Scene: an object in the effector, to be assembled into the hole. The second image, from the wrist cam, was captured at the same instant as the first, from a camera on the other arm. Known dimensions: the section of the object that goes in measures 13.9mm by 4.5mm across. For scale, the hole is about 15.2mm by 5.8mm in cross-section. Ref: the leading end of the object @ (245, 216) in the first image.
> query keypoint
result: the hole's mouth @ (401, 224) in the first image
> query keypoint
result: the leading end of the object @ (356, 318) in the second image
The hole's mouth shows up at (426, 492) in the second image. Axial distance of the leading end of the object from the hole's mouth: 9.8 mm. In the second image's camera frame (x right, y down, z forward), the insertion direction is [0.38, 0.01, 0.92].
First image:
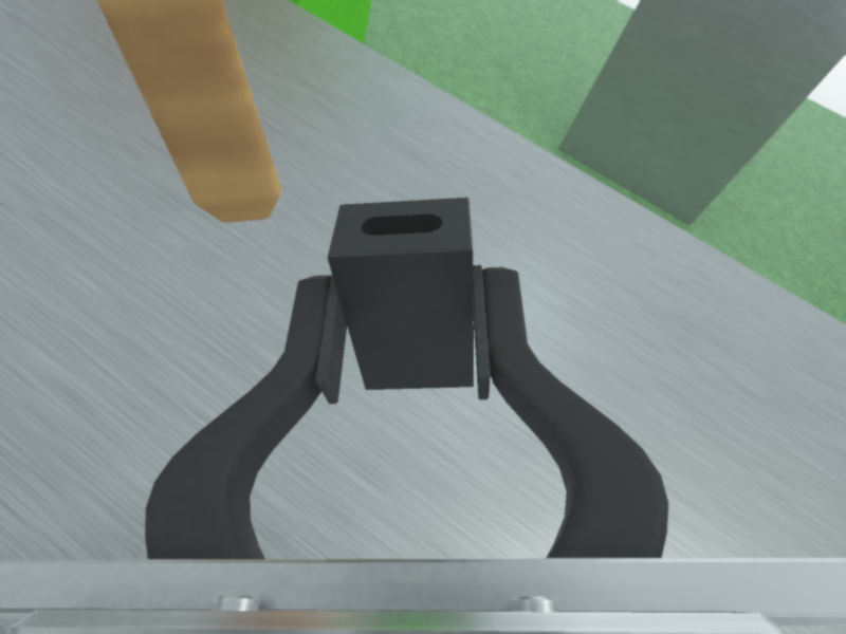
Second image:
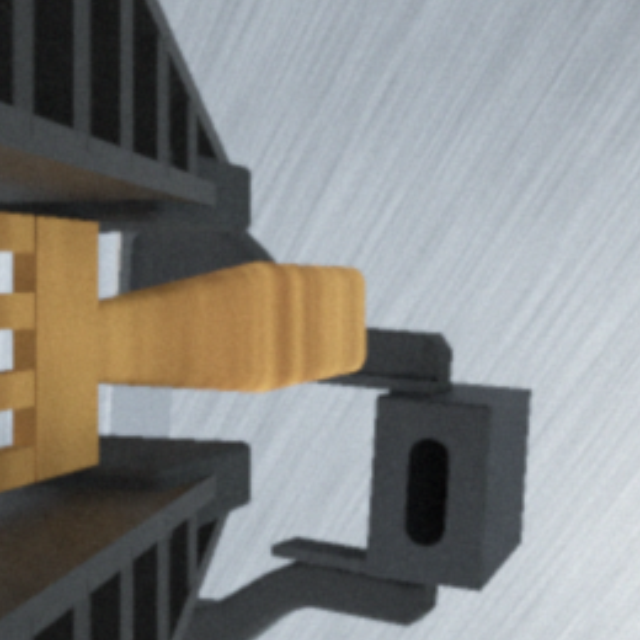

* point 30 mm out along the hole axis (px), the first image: (377, 49)
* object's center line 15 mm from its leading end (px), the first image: (210, 126)
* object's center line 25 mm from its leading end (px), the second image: (303, 323)
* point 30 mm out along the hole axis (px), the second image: (375, 524)
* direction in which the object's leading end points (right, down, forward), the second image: [0.38, 0.00, 0.92]
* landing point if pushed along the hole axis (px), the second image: (373, 318)
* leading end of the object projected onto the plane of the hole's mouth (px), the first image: (265, 262)
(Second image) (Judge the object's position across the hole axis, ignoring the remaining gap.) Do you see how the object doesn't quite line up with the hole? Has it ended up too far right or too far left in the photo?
It's ended up too far left.
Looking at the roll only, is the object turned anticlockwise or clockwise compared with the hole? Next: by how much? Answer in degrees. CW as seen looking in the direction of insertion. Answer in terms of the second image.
3° anticlockwise
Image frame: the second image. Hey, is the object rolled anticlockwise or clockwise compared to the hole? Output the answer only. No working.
anticlockwise
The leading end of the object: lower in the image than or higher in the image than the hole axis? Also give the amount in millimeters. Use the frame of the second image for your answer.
24 mm higher
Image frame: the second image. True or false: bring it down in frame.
True
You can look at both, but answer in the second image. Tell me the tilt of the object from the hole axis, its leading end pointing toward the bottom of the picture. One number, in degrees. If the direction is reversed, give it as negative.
-1
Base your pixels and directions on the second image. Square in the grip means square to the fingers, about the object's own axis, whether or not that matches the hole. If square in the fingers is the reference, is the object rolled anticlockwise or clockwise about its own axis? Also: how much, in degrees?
0°
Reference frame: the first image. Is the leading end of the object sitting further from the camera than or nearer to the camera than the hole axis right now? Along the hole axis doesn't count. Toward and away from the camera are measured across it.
nearer
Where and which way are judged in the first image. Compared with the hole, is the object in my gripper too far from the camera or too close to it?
It's too close to the camera.
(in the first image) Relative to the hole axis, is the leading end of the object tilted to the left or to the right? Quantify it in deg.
1° left
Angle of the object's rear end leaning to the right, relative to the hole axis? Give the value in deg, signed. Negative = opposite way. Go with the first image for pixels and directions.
+1
